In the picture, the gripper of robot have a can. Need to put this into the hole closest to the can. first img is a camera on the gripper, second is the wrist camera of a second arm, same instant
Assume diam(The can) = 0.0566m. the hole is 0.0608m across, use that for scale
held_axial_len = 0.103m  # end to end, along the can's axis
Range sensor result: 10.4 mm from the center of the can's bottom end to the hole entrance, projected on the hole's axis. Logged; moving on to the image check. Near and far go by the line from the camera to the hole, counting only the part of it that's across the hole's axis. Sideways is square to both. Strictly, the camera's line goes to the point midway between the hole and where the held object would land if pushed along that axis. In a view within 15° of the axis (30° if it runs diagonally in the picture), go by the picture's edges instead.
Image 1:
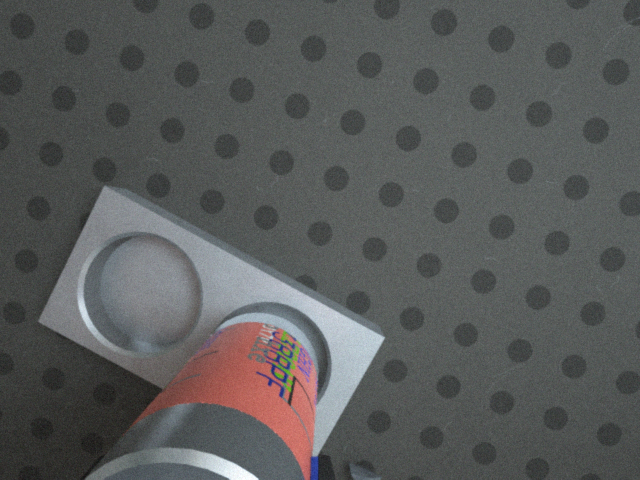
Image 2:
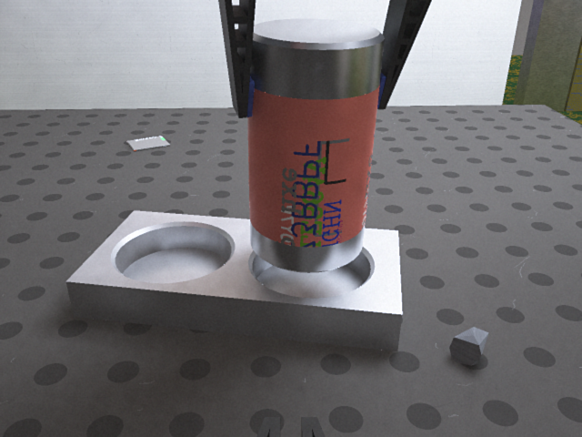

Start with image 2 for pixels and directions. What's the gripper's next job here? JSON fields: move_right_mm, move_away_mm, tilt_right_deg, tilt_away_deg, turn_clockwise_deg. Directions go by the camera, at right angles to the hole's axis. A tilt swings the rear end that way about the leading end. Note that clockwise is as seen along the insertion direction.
{"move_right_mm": 2.8, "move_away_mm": -1.0, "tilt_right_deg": -1, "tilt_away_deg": 3, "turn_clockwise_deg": 0}

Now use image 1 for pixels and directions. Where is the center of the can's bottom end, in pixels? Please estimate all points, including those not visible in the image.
[259, 368]

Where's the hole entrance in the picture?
[267, 364]

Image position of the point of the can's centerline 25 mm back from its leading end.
[248, 394]

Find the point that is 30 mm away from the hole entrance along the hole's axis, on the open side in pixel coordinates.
[256, 390]

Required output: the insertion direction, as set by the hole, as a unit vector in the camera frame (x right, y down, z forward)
[0.03, -0.07, 1.00]

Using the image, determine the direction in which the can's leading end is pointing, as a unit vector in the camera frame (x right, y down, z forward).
[0.03, -0.13, 0.99]

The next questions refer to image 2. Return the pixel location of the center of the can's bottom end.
[306, 242]

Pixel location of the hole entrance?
[311, 261]

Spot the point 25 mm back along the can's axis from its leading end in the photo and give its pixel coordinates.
[308, 198]

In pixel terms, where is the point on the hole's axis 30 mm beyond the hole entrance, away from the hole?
[312, 208]

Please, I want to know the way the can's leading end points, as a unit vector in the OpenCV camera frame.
[-0.02, 0.87, 0.50]

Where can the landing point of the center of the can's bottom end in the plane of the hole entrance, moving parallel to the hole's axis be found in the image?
[305, 260]

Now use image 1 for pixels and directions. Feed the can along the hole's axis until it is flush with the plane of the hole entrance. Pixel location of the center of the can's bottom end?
[263, 360]

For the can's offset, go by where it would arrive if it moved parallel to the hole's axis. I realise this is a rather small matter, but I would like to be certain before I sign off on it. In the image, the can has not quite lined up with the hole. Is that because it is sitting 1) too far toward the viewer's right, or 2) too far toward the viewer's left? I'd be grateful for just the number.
2

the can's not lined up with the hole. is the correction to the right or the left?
to the right
